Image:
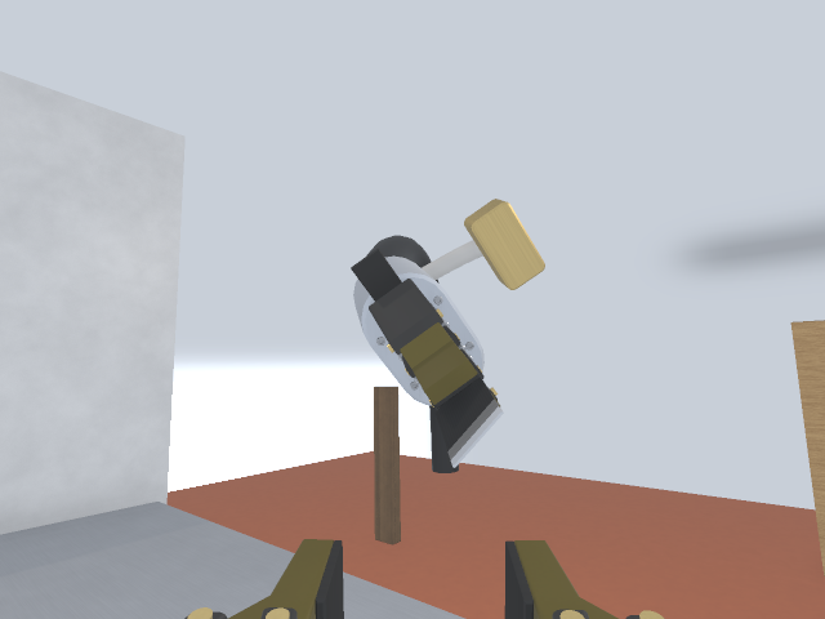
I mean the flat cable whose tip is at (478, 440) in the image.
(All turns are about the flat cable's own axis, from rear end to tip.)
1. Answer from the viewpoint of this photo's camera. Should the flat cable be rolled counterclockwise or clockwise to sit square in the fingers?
clockwise

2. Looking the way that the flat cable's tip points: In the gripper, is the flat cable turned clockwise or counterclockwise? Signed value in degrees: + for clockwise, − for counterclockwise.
17
